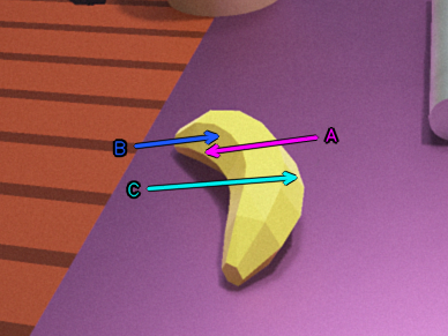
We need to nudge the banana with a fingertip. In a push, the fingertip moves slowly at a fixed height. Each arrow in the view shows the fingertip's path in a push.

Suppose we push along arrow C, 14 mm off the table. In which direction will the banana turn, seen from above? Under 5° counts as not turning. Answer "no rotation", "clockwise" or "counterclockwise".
counterclockwise
